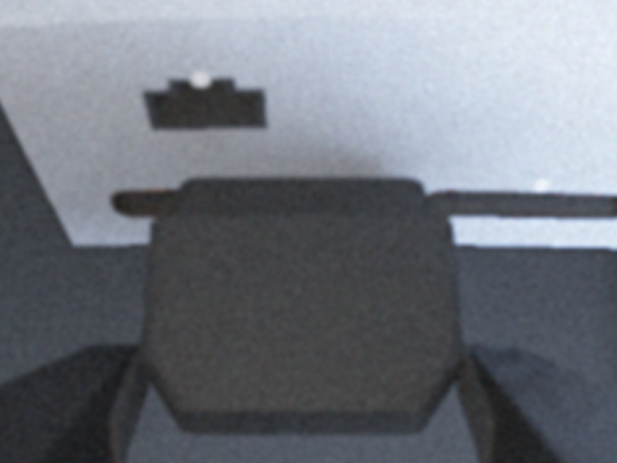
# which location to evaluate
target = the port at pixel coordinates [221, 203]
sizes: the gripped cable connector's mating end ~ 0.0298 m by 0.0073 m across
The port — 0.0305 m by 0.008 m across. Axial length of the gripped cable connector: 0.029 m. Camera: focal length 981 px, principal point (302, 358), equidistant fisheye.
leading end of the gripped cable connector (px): (302, 190)
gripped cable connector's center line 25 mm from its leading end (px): (302, 385)
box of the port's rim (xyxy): [115, 189, 329, 216]
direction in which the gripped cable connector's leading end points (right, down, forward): [0.00, -0.93, 0.36]
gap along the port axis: 7.1 mm
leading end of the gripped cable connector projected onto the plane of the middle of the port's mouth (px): (302, 140)
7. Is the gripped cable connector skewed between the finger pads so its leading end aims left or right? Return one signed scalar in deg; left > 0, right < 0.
0
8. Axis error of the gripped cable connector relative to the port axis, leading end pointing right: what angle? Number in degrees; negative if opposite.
0
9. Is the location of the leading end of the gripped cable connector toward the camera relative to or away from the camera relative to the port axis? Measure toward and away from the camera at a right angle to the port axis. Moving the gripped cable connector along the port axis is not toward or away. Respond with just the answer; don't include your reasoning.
toward
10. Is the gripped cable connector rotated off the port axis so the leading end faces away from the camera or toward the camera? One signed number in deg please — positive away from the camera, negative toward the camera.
4
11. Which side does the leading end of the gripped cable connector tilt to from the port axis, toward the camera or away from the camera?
away
